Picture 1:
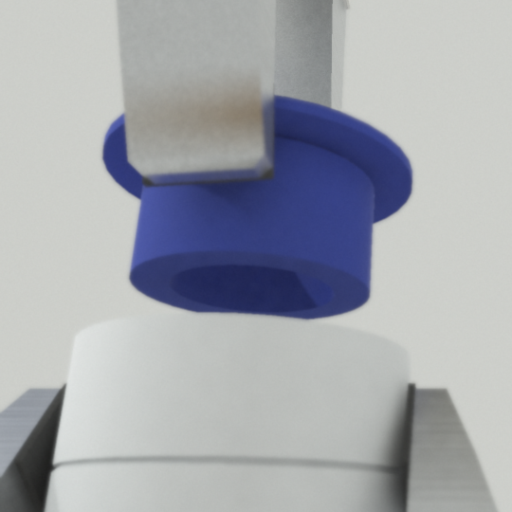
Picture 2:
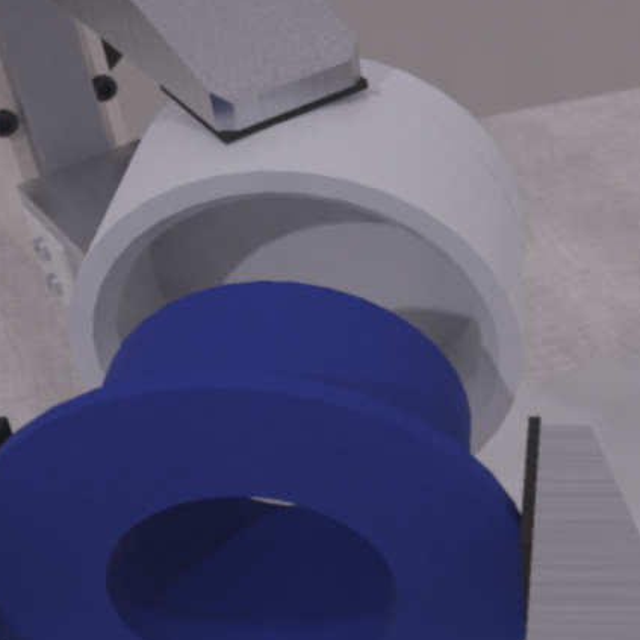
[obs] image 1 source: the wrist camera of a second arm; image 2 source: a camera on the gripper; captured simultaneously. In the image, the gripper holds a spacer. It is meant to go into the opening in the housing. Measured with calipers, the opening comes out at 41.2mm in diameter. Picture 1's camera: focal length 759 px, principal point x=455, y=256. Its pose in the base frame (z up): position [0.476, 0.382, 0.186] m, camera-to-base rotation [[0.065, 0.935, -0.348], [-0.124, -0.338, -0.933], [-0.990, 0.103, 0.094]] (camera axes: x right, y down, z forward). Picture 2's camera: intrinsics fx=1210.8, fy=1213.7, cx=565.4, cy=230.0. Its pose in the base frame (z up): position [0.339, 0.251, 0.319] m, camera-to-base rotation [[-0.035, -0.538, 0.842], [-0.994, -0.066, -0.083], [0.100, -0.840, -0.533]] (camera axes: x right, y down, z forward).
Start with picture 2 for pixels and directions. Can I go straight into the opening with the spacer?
Yes. It's lined up and straight, so push it straight in.
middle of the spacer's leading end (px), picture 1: x=253, y=290
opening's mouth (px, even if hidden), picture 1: x=251, y=355
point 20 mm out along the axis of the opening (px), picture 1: x=262, y=237
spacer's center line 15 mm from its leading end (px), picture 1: x=261, y=206
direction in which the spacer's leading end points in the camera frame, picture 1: [0.00, 0.94, -0.34]
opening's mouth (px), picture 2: x=299, y=357
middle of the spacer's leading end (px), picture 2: x=290, y=422
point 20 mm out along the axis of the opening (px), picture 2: x=269, y=493
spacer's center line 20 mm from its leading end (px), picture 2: x=257, y=578
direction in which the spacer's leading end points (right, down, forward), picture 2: [-0.03, -0.59, 0.81]
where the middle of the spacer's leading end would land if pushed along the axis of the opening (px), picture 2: x=305, y=351
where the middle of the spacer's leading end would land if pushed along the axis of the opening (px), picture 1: x=247, y=357

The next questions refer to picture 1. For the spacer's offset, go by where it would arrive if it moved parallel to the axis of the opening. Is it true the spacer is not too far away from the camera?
No

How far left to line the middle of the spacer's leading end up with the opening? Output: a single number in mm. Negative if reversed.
-0.5
